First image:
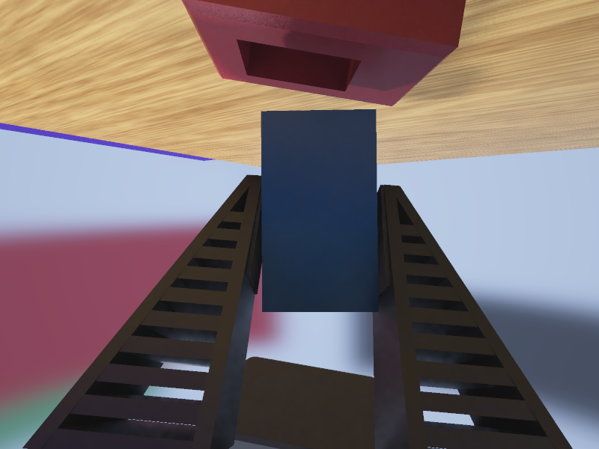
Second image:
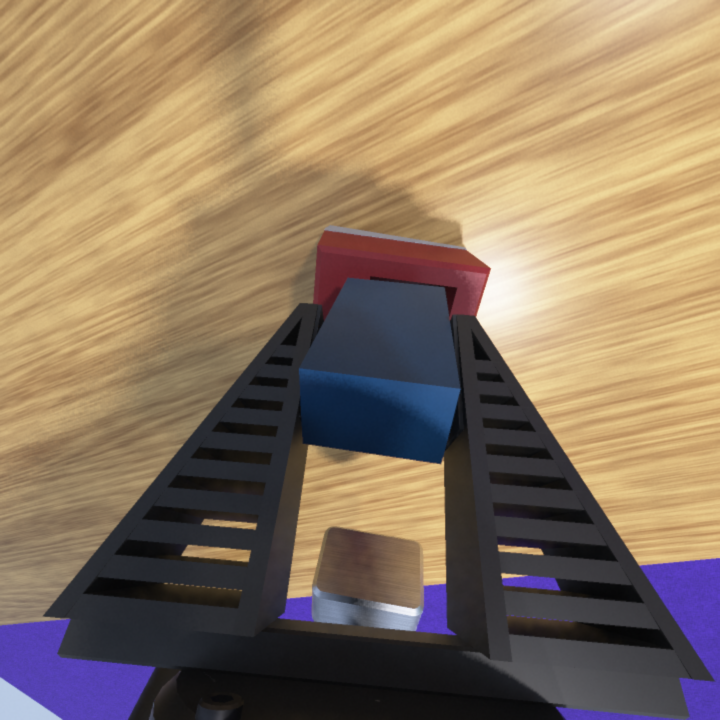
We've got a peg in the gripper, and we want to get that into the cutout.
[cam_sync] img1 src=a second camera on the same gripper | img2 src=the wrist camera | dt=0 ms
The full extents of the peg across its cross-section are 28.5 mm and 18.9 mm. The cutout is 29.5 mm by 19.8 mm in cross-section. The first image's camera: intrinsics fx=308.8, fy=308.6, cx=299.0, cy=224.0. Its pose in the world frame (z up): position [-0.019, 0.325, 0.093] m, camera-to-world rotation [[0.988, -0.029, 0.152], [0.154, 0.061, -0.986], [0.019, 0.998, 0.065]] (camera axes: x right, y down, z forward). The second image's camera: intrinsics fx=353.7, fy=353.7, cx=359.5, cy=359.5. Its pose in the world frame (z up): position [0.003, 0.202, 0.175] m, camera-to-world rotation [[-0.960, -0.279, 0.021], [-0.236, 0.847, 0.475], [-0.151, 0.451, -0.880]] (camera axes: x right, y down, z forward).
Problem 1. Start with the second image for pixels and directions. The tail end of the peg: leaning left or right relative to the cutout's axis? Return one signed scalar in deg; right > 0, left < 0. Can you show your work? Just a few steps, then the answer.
Tip at [392, 311]
30 mm back along its center line: [383, 363]
If it were straight, that would be at [403, 357]
The difference has a component of 21.3 px left
At about 4.26 px/mm, that's 21.3 / 4.26 = 5.0 mm
Its tail end leans asin(5.0 / 30) = 10° that way, so its tip points right
So: -10

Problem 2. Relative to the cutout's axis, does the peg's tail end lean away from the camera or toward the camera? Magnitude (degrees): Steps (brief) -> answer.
Tip at [392, 311]
30 mm back along its center line: [383, 363]
If it were straight, that would be at [403, 357]
The difference has a component of 0.4 px away from the camera
At about 3.73 px/mm, that's 0.4 / 3.73 = 0.1 mm
Its tail end leans asin(0.1 / 30) = 0° that way
So: 0°

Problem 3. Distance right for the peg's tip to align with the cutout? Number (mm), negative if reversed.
5.1

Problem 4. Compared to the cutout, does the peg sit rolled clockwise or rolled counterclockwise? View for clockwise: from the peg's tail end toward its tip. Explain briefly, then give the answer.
Across its tip, its midline runs from [346, 306] to [439, 316]
Matched to the cutout, that would run from [347, 303] to [438, 320]
So it's rolled about 4° counterclockwise
So: counterclockwise

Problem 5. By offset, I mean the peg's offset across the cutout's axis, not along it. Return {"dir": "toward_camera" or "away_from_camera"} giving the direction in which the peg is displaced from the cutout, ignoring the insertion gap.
{"dir": "toward_camera"}

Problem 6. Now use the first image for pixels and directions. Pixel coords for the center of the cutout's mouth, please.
[297, 68]

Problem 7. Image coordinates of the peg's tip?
[317, 123]

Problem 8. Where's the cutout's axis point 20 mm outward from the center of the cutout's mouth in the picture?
[287, 144]

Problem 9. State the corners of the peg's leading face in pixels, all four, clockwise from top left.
[260, 111], [376, 109], [362, 132], [269, 134]

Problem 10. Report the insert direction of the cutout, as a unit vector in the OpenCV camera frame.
[0.14, -0.99, -0.06]

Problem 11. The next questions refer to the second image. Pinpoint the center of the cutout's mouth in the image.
[408, 309]

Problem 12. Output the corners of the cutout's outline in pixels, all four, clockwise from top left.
[370, 276], [457, 287], [443, 340], [362, 331]

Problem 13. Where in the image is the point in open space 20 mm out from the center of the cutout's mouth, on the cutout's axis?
[417, 333]

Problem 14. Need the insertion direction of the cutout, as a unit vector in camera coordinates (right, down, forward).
[-0.01, -0.48, 0.88]

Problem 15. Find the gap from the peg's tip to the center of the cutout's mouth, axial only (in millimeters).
12.4 mm

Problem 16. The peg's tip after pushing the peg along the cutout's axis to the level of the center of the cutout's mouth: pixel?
[389, 298]

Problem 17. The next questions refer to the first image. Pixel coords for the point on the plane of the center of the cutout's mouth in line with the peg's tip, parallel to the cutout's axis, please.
[323, 78]

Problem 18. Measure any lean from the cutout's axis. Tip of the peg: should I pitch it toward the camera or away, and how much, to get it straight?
Toward, 4°

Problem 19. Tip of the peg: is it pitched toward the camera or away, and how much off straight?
Away, 4°
